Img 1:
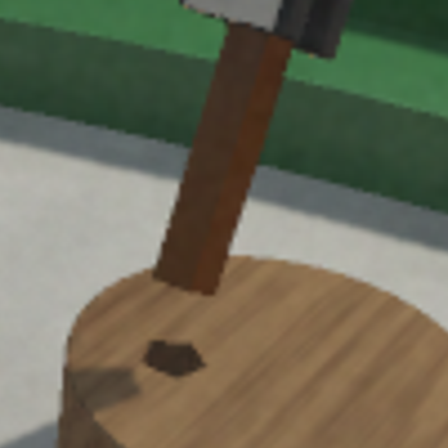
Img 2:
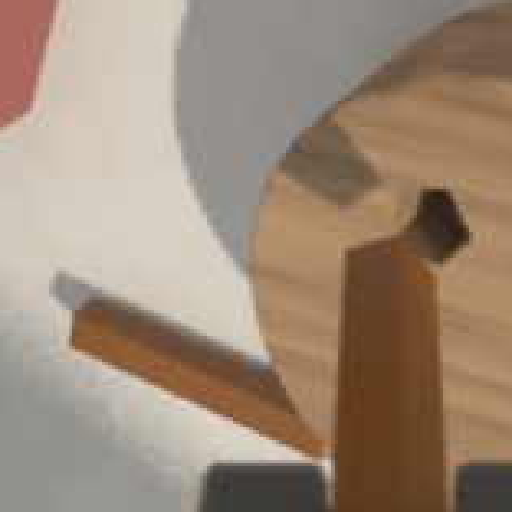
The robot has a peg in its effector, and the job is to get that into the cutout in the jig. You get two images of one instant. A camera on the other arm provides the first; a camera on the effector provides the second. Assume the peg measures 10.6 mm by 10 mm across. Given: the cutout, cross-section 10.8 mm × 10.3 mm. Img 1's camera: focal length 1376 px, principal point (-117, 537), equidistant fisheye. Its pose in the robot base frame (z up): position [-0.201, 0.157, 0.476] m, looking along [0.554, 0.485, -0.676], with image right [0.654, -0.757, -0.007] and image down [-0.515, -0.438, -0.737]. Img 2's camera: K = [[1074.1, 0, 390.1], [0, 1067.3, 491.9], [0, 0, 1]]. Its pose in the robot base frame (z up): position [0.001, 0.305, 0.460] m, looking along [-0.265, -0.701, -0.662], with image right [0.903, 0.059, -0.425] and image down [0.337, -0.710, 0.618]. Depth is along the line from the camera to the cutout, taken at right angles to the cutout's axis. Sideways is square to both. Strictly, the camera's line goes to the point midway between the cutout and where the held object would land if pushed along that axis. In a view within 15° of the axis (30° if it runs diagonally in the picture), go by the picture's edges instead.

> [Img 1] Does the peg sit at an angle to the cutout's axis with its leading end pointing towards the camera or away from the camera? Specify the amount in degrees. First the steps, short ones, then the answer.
If it were straight, the peg would be seen about 59° from end-on
It's seen about 82° from end-on
Its back end leans 82 - 59 = 23° away from the camera, so its leading end points towards the camera
So: Towards, 23°
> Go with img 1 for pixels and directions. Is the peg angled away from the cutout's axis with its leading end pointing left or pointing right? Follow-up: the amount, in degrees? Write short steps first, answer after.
Leading end at (180, 284)
30 mm back along its center line: (238, 98)
If it were straight, that would be at (203, 107)
The difference has a component of 34.5 px right
At about 6.86 px/mm, that's 34.5 / 6.86 = 5.0 mm
Its back end leans asin(5.0 / 30) = 10° that way, so its leading end points left
So: Left, 10°
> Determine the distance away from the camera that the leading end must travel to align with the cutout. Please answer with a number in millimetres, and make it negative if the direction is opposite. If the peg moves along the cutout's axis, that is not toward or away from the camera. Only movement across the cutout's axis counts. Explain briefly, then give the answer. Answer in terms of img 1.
Img 1: leading end at (180, 284), cutout at (173, 358)
Img 2: leading end at (385, 275), cutout at (429, 225)
Let g be the gap along the axis, d the offset away from img 1's camera, and s the offset to the right in img 1
s ≈ -0.4 mm
In img 1 it looks 11.3 mm out along the axis: 0.83 g + 0.56 d = 11.3
In img 2 it looks 7.2 mm out along the axis: 0.59 g - 0.68 d + 0.43 s = 7.2
Solving: g = 13.2 mm, d = 0.6 mm
So: -0.6
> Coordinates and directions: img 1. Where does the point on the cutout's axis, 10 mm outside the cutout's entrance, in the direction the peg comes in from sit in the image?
(180, 305)
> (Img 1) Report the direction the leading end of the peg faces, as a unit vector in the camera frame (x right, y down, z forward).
[-0.25, 0.90, 0.36]
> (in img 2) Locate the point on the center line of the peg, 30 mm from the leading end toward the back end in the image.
(384, 451)
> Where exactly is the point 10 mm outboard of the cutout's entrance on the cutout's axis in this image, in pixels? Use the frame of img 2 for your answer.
(394, 265)
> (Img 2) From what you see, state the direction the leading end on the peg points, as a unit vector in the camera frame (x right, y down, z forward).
[0.00, -0.68, 0.73]
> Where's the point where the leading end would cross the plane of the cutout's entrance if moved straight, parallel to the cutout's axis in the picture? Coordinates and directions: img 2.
(433, 221)
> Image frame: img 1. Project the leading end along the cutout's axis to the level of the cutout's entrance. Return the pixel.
(170, 355)
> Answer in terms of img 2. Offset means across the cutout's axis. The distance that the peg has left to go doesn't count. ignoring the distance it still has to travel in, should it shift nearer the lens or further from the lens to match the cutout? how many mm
further from the lens, 0.8 mm
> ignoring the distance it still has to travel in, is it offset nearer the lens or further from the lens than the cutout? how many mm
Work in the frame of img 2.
nearer the lens, 0.8 mm
